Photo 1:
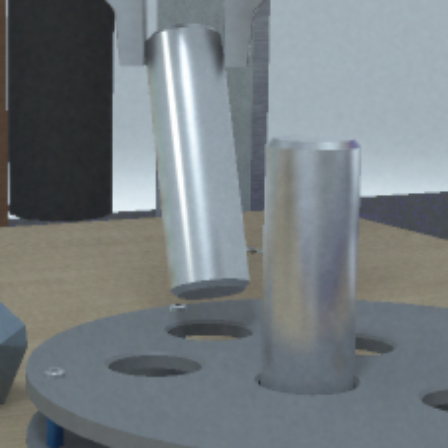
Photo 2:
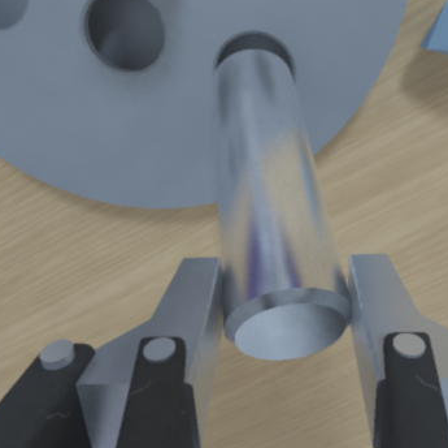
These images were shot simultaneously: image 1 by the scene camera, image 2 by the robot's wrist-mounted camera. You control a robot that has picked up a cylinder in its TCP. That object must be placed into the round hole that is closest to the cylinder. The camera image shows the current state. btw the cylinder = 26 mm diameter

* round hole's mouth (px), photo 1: (210, 329)
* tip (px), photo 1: (210, 293)
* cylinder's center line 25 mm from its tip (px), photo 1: (202, 217)
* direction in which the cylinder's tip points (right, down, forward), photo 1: [0.10, 0.97, -0.22]
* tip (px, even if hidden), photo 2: (252, 81)
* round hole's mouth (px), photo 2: (254, 74)
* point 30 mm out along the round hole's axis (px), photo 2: (247, 95)
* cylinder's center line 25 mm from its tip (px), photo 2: (259, 130)
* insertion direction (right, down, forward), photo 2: [0.00, -0.38, 0.92]
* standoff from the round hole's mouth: 12 mm
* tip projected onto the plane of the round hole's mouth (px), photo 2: (254, 74)
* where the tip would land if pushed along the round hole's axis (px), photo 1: (210, 329)
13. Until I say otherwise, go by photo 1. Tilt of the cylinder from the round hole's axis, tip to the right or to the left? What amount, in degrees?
7° right
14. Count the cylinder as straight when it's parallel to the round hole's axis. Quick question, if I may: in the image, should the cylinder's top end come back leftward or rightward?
It should come back 7° rightward.
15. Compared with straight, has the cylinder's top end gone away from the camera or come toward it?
Away
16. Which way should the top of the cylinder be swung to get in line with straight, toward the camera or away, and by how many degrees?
Toward the camera, 22°
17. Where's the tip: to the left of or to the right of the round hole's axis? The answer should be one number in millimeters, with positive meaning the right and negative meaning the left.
0
